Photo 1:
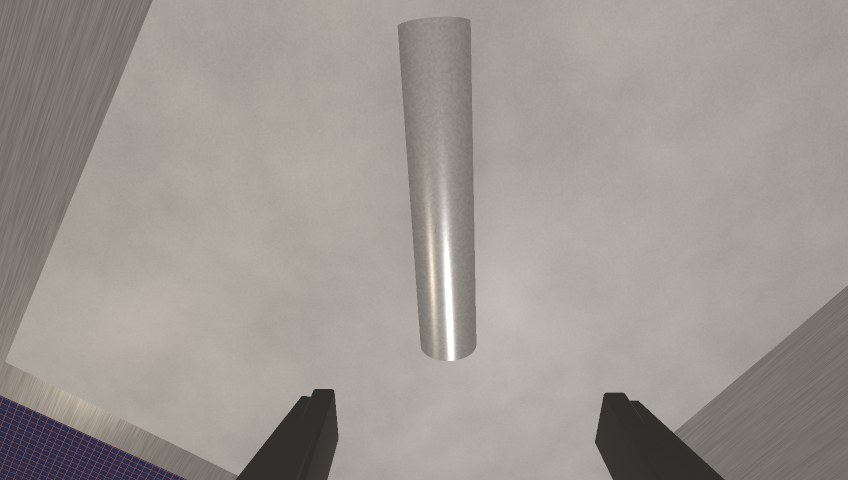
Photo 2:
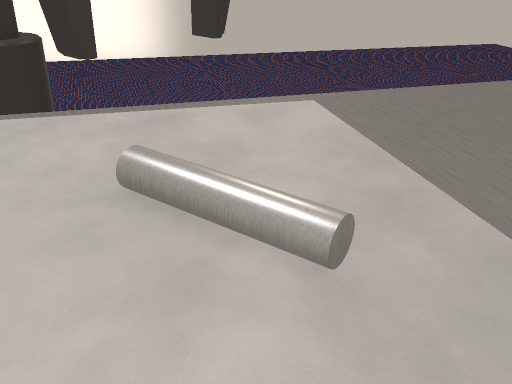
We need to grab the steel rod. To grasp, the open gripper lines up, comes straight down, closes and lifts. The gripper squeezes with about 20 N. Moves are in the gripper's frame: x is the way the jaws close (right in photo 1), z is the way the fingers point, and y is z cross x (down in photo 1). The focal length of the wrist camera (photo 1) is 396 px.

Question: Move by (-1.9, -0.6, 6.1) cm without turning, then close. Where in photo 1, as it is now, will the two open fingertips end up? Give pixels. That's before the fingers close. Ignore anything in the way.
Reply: (323, 288) and (491, 289)

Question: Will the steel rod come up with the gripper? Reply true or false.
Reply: false

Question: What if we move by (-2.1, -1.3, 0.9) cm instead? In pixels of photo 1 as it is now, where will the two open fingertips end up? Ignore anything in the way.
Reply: (262, 348) and (511, 351)

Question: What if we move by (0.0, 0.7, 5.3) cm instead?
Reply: (368, 327) and (540, 329)

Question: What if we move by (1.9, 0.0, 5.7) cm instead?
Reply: (416, 306) and (588, 308)

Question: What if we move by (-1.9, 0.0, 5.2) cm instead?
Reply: (316, 311) and (492, 313)

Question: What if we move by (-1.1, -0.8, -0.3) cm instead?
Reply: (285, 394) and (561, 398)

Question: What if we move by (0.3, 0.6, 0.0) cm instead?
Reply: (350, 432) and (607, 436)

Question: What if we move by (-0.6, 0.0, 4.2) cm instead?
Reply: (346, 326) and (534, 328)
